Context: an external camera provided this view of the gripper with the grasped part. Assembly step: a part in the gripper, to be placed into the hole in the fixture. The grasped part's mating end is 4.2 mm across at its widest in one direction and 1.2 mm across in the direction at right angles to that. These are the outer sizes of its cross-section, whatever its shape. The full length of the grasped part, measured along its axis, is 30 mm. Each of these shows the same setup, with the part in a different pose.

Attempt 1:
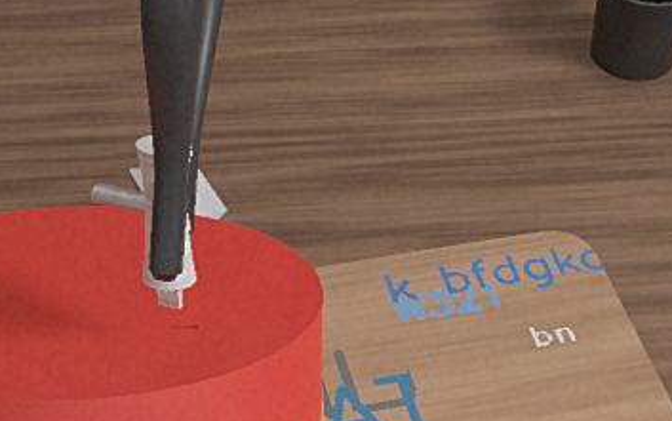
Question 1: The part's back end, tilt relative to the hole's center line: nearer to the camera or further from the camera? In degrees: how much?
nearer, 5°

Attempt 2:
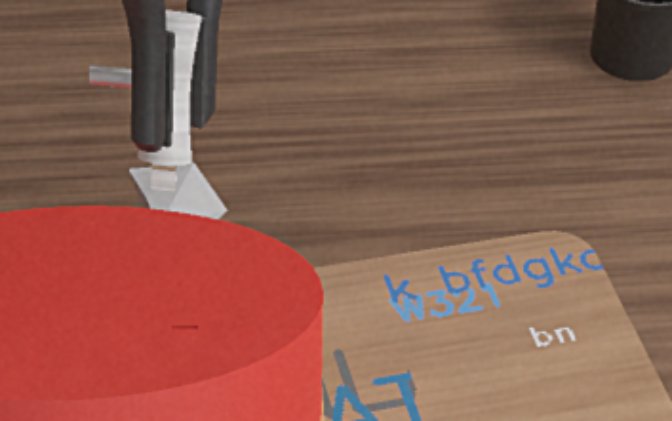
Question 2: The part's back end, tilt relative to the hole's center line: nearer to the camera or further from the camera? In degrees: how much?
further, 6°
